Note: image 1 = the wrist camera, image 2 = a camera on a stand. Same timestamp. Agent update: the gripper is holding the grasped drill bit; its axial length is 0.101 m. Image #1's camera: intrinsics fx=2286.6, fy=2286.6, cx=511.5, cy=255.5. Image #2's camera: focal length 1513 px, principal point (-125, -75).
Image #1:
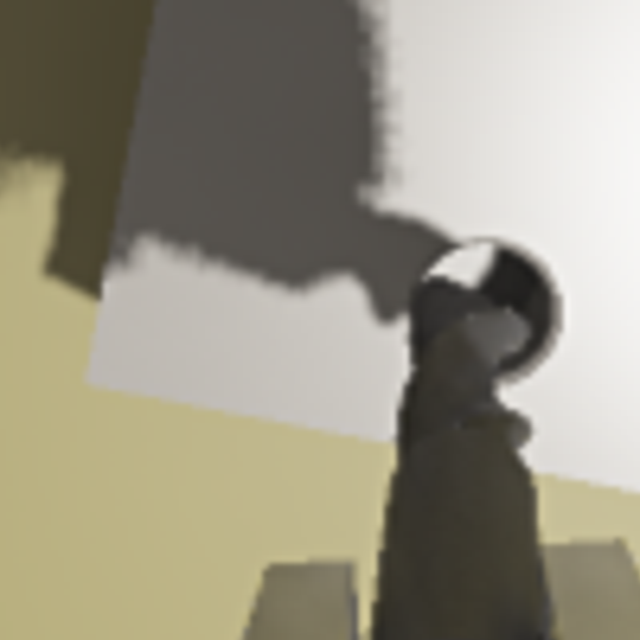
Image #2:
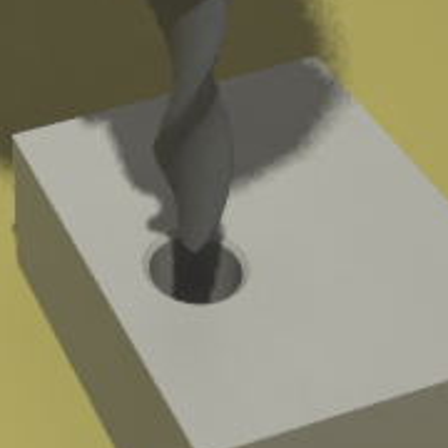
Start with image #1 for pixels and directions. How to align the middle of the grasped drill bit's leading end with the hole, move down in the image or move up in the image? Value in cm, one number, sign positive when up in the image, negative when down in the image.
-0.15
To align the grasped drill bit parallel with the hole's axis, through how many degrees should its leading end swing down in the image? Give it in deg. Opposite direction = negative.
3
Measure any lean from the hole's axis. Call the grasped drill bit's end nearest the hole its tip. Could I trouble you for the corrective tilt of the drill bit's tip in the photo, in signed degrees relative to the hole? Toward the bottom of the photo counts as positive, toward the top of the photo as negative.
+3°
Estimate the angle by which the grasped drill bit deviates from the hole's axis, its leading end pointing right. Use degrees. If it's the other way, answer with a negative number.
2
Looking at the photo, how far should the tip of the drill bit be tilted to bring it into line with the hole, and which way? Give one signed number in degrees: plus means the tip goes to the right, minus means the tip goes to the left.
-2°
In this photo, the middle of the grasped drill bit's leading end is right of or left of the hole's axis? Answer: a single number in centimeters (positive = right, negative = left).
-0.21
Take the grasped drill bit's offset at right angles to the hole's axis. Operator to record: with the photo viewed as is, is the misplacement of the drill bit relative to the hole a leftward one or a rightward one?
Leftward
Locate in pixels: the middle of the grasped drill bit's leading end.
(468, 315)
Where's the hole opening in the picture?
(485, 314)
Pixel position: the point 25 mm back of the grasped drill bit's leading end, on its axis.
(466, 385)
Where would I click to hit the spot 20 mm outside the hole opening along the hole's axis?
(493, 358)
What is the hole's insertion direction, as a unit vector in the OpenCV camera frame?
[-0.05, -0.20, 0.98]
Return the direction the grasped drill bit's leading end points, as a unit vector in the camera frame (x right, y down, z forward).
[-0.01, -0.25, 0.97]
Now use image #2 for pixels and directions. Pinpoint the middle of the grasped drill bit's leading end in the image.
(196, 224)
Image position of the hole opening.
(195, 265)
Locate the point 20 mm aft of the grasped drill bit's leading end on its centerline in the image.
(192, 132)
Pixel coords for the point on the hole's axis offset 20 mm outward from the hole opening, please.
(200, 176)
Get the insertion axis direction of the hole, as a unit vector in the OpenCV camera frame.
[0.08, 0.84, 0.54]
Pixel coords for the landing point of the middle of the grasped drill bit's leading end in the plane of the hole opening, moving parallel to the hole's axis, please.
(194, 254)
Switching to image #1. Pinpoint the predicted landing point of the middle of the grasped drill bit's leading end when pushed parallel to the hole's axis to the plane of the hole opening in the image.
(466, 301)
